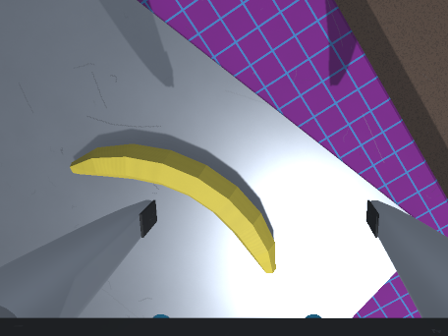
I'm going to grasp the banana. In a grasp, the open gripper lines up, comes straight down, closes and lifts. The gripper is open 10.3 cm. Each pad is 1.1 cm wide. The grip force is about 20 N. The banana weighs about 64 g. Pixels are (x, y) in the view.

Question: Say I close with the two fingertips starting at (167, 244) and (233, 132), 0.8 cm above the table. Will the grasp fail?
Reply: No.
